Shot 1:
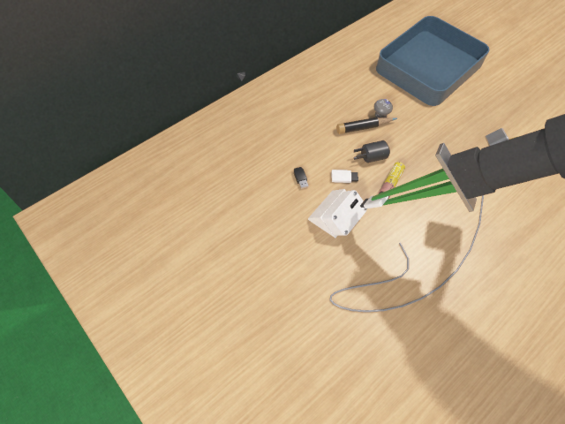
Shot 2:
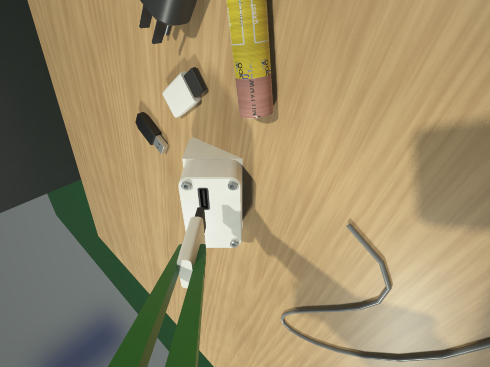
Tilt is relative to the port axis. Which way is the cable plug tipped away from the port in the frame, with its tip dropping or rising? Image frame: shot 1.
dropping

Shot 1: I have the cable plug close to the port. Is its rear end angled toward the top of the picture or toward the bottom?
Top

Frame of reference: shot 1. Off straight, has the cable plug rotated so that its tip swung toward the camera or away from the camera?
Away from the camera

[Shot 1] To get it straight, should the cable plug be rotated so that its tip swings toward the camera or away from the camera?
Toward the camera
